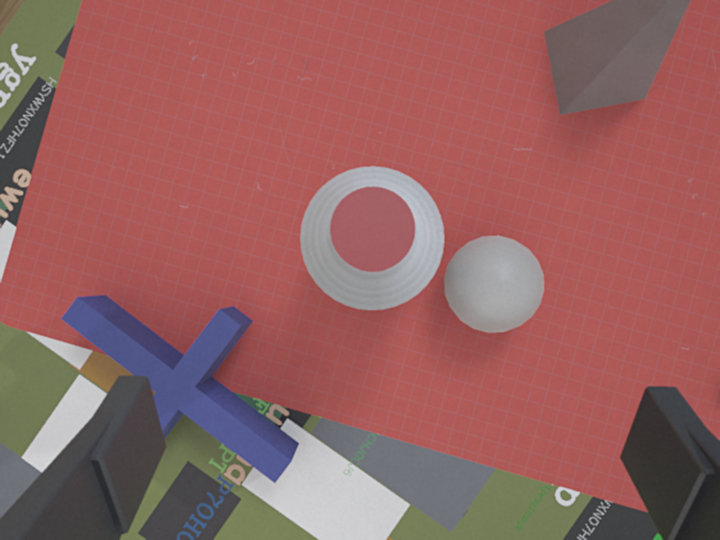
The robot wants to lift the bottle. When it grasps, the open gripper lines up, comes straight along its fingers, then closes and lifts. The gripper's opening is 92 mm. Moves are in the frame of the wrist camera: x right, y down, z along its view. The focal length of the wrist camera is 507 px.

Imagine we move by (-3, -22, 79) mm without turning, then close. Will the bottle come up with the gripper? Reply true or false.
false
